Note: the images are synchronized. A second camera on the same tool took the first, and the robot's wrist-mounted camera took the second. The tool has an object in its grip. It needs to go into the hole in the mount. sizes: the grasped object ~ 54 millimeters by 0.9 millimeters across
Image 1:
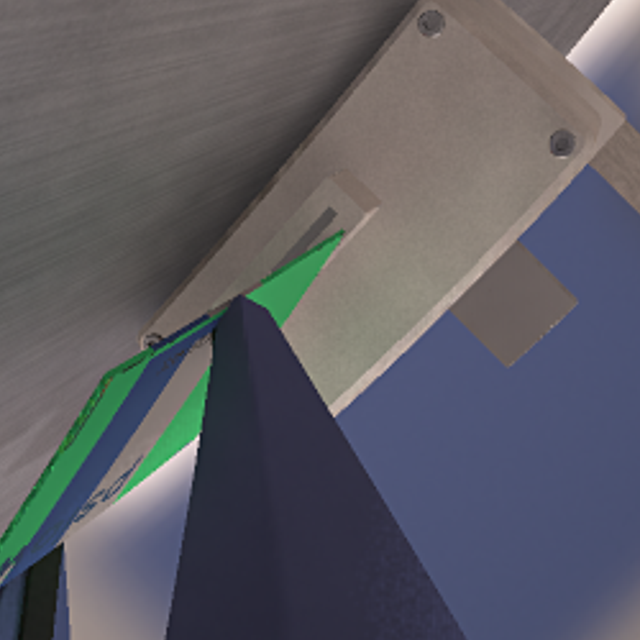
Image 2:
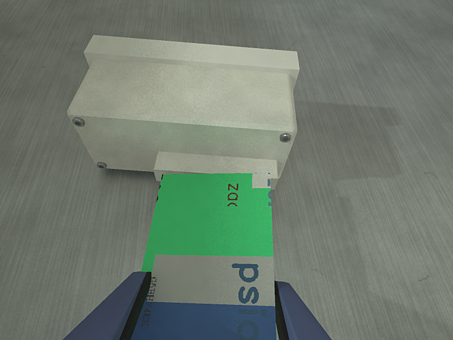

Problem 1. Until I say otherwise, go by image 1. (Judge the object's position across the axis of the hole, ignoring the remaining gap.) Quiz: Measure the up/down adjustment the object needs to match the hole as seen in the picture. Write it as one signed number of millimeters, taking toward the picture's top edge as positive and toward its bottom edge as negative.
+5.1 mm
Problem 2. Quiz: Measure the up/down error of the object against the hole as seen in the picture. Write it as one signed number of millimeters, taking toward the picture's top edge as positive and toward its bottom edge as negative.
-5.1 mm
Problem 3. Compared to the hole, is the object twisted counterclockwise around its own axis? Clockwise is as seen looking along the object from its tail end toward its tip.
yes
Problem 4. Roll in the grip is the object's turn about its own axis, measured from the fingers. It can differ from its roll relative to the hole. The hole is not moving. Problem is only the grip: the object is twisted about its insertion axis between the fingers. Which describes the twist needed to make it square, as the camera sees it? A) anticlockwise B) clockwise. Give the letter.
B
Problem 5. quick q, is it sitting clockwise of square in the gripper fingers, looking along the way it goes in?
no
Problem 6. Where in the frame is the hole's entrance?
[248, 302]
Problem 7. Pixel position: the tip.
[274, 333]
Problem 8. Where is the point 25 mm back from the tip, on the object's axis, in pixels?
[222, 373]
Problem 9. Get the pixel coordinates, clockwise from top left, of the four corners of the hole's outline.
[329, 205], [338, 214], [176, 386], [169, 378]
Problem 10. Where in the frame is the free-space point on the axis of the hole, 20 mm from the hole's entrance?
[206, 330]
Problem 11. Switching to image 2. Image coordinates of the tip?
[215, 173]
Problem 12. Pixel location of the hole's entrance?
[215, 179]
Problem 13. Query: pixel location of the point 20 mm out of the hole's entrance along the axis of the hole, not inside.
[212, 214]
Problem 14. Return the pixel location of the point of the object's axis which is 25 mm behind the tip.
[210, 219]
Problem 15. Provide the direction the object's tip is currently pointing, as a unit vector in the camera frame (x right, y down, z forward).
[0.05, -0.83, 0.56]
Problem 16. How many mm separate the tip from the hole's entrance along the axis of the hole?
2.0 mm
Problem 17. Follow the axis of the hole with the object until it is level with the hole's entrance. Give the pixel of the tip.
[215, 170]
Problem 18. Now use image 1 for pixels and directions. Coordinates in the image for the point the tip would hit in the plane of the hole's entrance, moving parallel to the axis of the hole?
[278, 330]
